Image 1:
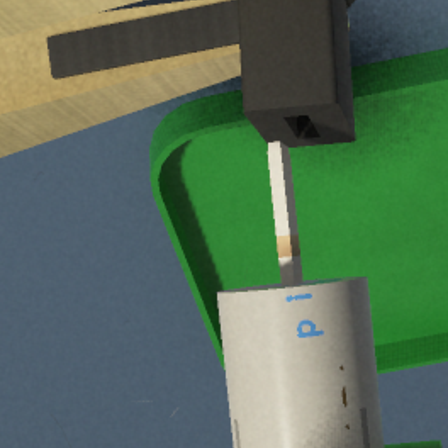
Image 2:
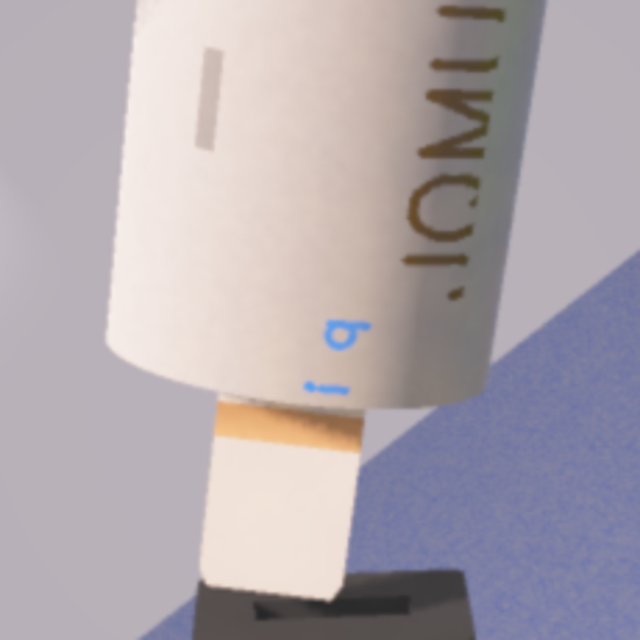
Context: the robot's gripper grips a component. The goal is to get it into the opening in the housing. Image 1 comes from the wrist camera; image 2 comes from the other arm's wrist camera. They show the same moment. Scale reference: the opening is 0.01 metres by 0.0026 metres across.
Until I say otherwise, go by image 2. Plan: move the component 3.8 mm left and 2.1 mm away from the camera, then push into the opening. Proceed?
No. That move goes the wrong way. Swing the component's tail end 9.1° left, pivoting on its tip. Twist it 2.0° counterclockwise, as seen from its tail end. Shift the component 3.8 mm right and 2.1 mm away from the camera. Then push it straight in.
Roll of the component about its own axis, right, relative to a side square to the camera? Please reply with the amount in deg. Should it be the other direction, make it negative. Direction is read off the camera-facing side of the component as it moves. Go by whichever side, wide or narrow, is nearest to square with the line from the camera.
0.3
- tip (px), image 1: x=278, y=144
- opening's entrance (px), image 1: x=302, y=127
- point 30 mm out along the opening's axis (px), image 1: x=319, y=399
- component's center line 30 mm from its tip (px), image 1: x=307, y=421
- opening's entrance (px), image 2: x=332, y=607
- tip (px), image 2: x=269, y=587
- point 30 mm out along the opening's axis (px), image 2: x=313, y=140
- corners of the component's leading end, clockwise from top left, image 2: x=208, y=576, x=331, y=591, x=330, y=599, x=207, y=584
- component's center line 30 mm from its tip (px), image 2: x=328, y=107
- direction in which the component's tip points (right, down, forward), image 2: [-0.12, 0.94, 0.32]
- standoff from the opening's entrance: 2.6 mm
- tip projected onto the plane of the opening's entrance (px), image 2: x=271, y=626
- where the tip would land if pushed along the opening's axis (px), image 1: x=276, y=120
